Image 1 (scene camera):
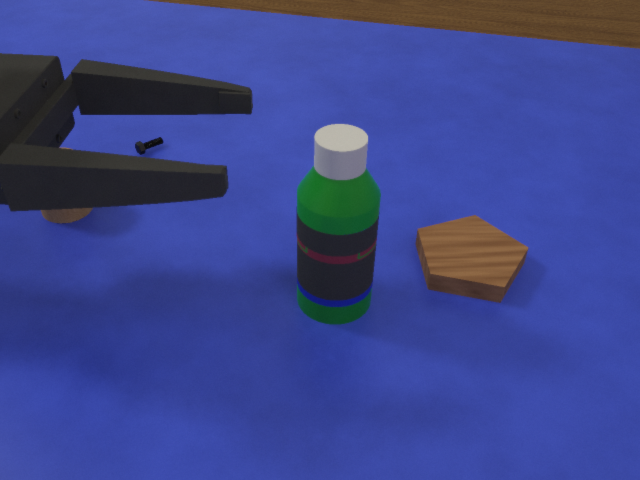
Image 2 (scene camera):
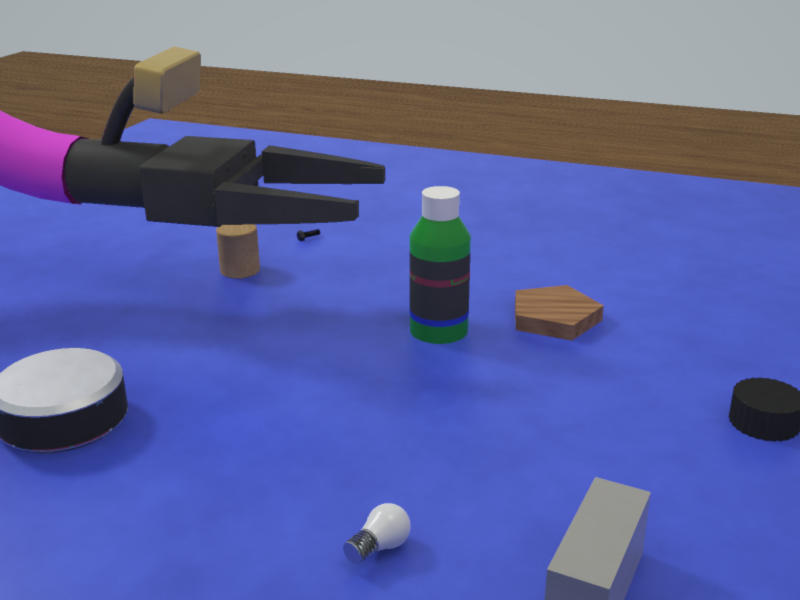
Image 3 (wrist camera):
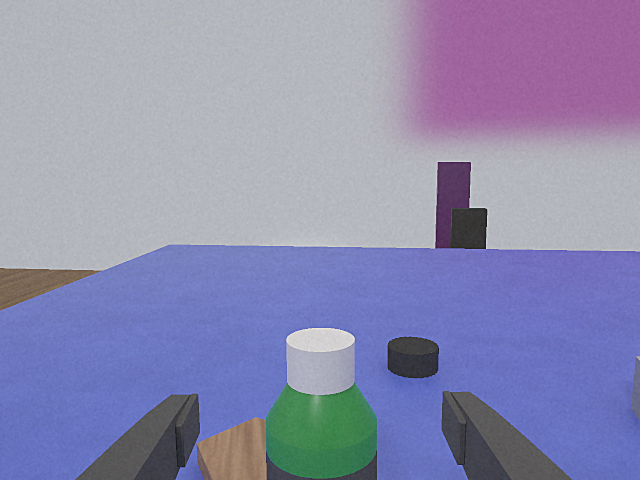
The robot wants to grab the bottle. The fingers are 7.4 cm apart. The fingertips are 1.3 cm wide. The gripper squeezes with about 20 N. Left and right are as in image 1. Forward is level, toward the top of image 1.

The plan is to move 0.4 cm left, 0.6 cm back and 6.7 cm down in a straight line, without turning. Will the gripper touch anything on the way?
No
